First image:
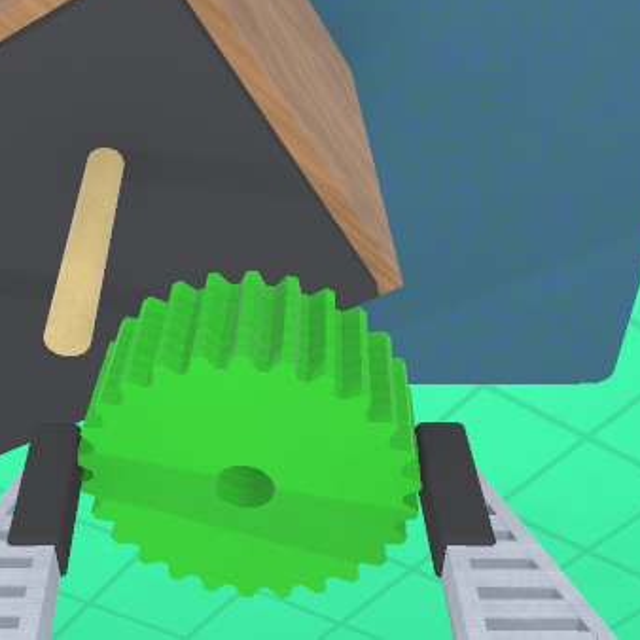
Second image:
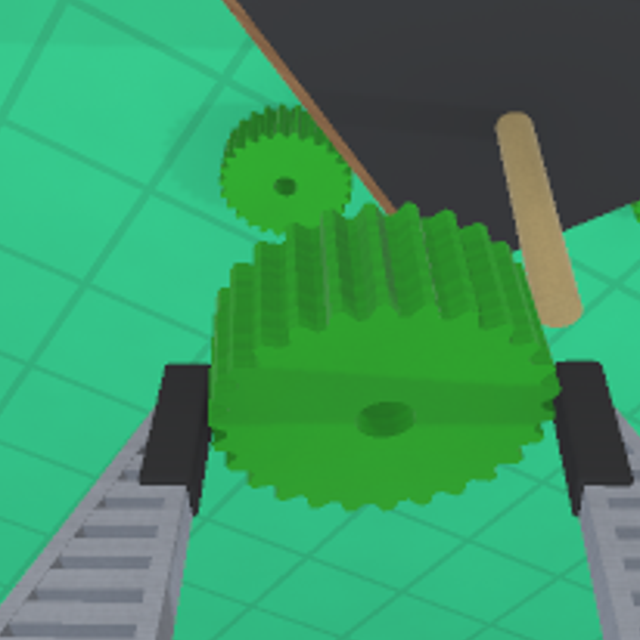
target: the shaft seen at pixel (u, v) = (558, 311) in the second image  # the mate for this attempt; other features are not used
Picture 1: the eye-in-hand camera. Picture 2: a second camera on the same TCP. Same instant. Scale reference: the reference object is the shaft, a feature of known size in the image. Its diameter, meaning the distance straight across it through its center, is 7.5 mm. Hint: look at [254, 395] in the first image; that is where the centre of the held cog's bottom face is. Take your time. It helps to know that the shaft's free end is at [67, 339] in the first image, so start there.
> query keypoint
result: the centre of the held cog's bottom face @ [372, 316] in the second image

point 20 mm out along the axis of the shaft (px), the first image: [44, 444]
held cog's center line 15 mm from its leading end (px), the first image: [246, 473]
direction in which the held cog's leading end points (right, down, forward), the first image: [0.12, -0.47, 0.88]
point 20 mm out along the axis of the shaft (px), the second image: [584, 420]
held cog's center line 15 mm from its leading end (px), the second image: [383, 404]
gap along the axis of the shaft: 6.2 mm
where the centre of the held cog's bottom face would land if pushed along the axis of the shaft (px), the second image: [372, 285]
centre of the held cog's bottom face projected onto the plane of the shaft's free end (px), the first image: [253, 364]

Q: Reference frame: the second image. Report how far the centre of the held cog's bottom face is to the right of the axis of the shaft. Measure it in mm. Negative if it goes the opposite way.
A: -28.3

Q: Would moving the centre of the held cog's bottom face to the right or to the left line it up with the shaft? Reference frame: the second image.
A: right

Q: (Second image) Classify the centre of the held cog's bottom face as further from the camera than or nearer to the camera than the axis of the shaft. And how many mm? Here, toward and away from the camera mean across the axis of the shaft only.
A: nearer, 9.6 mm

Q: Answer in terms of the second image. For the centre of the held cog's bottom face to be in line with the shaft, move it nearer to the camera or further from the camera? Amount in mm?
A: further, 9.6 mm

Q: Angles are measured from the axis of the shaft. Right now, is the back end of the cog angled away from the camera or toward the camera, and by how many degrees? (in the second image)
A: Away from the camera, 4.7 degrees

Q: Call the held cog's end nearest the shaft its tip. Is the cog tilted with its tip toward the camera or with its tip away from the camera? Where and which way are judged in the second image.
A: It's tilted 4.7° with its tip toward the camera.

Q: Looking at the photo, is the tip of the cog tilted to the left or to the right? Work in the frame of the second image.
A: To the left.

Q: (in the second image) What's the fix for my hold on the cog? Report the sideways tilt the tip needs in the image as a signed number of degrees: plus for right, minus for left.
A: 5.1°

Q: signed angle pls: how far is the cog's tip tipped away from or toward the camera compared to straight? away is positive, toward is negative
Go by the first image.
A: +3.2°
